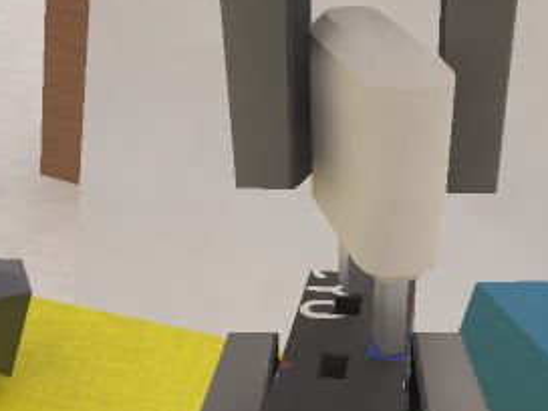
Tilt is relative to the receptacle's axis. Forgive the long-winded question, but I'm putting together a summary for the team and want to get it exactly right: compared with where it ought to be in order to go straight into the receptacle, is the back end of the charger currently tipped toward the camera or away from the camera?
Toward
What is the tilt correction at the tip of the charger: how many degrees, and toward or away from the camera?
3° toward the camera
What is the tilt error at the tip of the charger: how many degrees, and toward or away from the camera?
3° away from the camera
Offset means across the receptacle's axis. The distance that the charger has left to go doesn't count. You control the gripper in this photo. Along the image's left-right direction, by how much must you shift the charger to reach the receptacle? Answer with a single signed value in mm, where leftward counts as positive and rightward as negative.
+5.6 mm
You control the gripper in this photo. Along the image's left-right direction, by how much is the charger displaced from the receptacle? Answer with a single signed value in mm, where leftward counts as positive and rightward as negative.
-5.6 mm
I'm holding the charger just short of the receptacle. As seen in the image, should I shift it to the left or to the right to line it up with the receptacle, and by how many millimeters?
To the left, 5.6 mm
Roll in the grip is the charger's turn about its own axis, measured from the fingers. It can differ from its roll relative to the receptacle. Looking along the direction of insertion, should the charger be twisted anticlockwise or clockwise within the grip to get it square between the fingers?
clockwise
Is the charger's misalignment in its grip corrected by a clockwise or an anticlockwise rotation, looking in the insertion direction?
Clockwise
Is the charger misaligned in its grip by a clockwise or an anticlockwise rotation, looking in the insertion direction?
Anticlockwise
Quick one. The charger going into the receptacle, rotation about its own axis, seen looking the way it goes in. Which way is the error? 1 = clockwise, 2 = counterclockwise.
2
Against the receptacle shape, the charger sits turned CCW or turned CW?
CCW
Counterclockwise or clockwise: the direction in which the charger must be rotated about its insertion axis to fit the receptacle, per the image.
clockwise
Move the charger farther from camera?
No
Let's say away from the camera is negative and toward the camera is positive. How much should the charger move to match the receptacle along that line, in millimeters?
+5.2 mm
